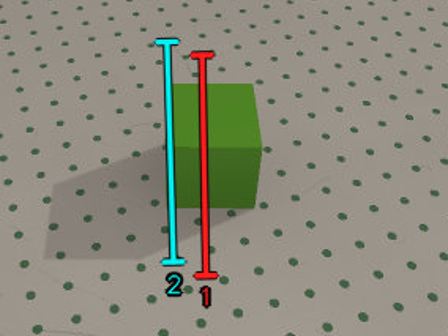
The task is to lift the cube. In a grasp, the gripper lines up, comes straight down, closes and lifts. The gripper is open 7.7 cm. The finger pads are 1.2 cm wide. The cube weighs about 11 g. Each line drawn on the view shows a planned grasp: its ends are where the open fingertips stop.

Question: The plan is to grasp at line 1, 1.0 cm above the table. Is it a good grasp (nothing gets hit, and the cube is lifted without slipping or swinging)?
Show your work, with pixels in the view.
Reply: Open fingertips: (206, 275) and (202, 55)
Way in: clear.
The fingers overlap it by 1.3 cm from their tips.
Width at the pads: 2.2 cm
Once gripped, the pads press on it head-on.
Weight: about 11 g
Center of mass: (209, 145), 0.2 cm horizontally from the middle of where it's gripped
The pads can hold that.
Answer: Yes
